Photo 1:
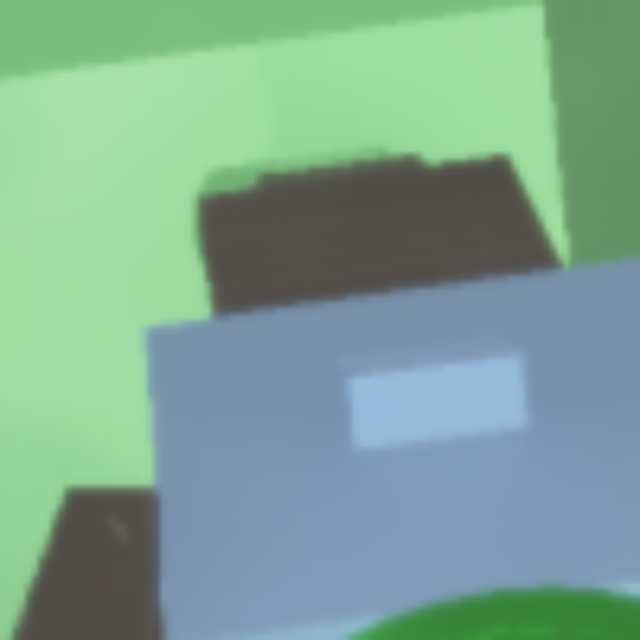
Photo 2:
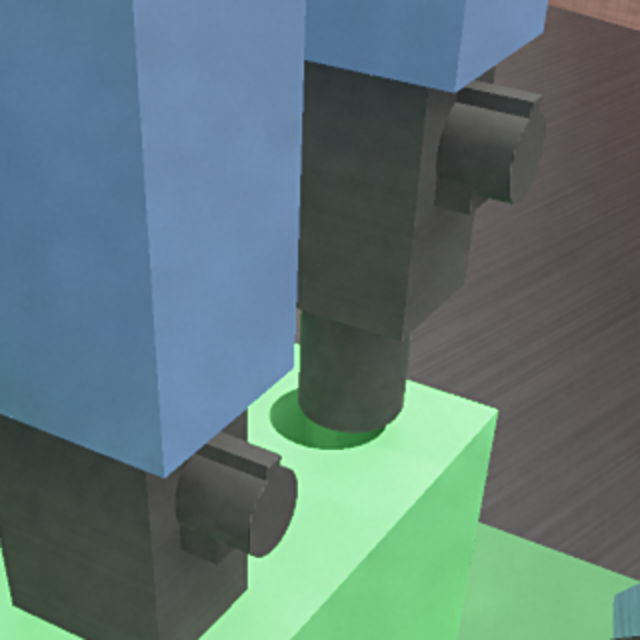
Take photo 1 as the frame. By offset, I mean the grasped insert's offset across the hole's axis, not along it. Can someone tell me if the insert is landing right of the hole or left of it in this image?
It's landing right of it.
